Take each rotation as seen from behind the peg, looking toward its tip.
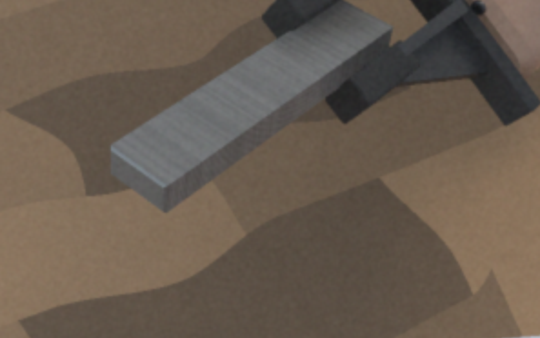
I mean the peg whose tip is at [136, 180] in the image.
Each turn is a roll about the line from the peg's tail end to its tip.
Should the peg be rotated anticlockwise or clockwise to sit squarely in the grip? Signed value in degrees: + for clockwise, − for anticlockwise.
-30.9
